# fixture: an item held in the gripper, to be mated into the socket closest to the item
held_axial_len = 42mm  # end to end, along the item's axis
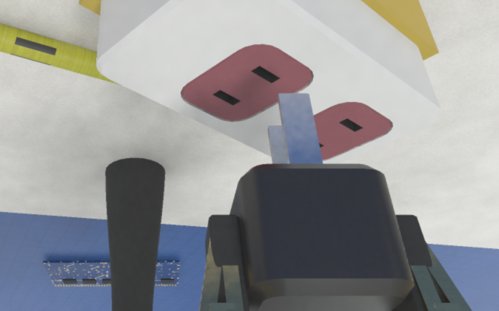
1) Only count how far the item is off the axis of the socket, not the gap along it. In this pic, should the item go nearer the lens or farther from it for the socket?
Farther
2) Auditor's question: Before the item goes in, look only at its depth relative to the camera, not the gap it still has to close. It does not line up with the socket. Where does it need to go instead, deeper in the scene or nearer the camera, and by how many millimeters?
Deeper in the scene, 7.1 mm
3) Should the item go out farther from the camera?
Yes
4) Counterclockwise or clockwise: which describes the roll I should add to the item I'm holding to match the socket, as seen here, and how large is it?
Clockwise, 40.4°.
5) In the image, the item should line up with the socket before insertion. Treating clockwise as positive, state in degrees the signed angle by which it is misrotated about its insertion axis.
-40.4°
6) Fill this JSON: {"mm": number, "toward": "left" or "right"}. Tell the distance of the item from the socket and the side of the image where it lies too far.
{"mm": 8.5, "toward": "right"}
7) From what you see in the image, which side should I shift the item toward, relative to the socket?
The left
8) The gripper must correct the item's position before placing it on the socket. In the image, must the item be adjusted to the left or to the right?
To the left
